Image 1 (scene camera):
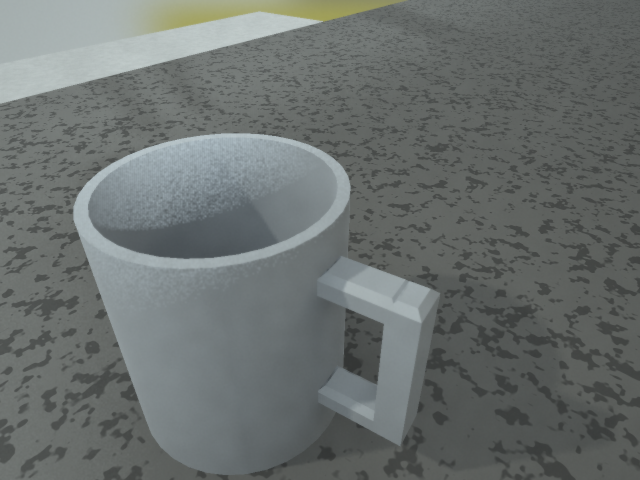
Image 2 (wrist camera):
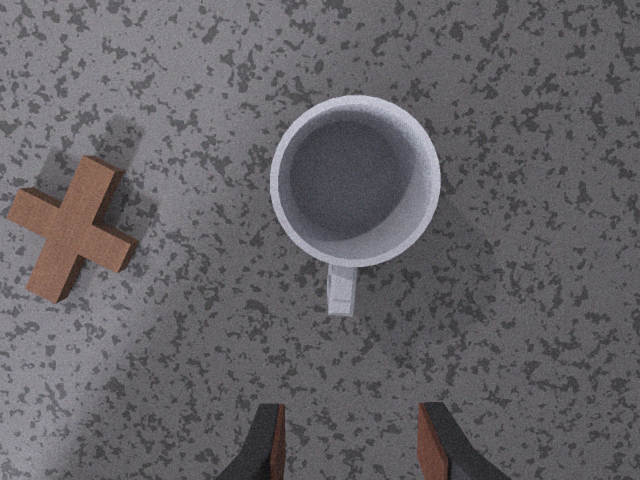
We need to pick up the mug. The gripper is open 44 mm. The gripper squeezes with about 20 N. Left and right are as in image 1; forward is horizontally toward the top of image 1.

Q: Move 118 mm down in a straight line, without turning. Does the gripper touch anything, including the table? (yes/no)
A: no
